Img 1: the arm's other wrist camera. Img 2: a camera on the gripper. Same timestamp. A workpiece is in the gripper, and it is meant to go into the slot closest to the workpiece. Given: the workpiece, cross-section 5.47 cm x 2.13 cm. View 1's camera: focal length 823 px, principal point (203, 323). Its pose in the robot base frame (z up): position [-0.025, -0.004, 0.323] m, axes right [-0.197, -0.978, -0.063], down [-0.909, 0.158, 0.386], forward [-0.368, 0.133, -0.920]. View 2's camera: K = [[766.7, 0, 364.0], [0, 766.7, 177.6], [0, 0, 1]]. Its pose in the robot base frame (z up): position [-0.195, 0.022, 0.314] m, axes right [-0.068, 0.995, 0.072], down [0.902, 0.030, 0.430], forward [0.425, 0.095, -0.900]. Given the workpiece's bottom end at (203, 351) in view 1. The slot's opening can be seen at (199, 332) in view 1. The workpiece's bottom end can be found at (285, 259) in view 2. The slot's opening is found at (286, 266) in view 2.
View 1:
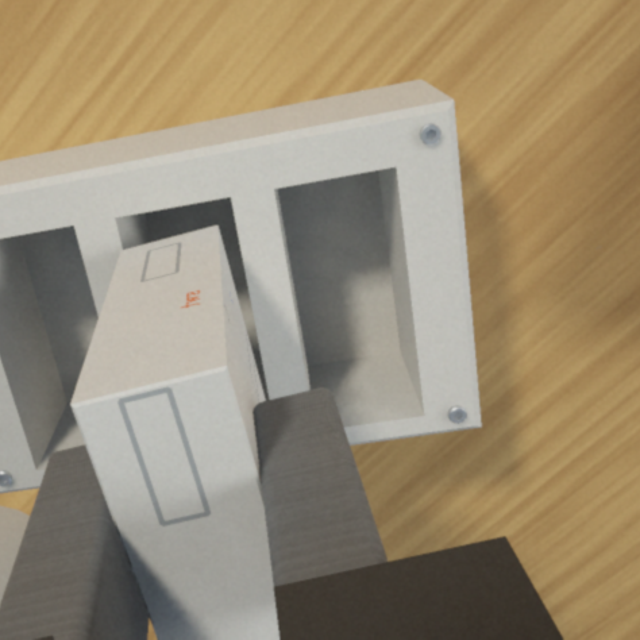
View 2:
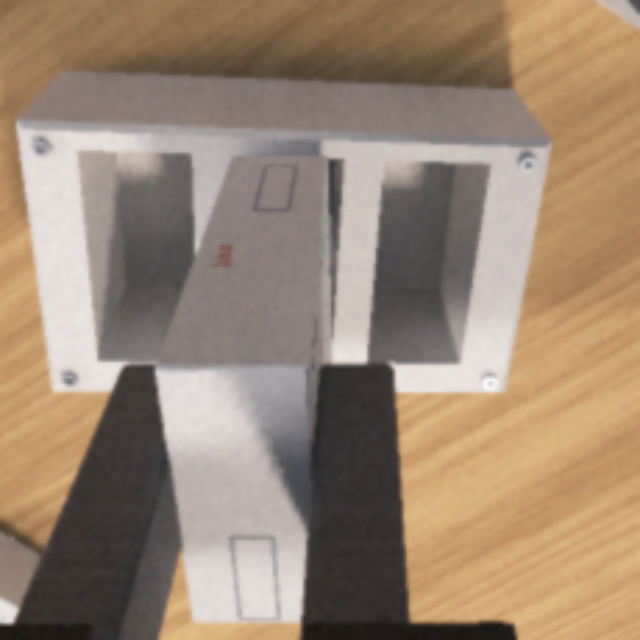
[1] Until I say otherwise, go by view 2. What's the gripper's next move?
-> Tilt the workpiece's rear end 4 degrees right, pivoting on its leading end. Turn it 4 degrees clockwise, as seen from its rear end. Shift the workpiece 3.7 mm away from the camera. Then push it straight in.

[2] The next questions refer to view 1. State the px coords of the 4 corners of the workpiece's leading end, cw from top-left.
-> (123, 251), (216, 227), (275, 443), (191, 463)

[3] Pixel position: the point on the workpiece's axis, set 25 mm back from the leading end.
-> (203, 402)

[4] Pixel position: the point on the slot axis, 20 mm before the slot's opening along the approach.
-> (193, 371)

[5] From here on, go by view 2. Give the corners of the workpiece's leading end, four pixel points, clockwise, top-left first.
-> (234, 156), (326, 156), (330, 349), (249, 349)

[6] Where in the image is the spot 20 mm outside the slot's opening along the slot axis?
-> (284, 315)

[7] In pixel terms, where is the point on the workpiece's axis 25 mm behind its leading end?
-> (275, 322)

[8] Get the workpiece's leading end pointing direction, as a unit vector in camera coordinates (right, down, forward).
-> [-0.01, -0.44, 0.90]

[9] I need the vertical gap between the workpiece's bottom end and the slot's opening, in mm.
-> 2.4

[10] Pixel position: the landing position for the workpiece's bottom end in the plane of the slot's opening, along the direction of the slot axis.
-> (285, 253)

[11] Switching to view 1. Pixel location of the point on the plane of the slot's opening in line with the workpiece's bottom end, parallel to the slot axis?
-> (203, 347)

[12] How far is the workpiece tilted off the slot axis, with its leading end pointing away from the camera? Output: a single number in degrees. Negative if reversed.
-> 2
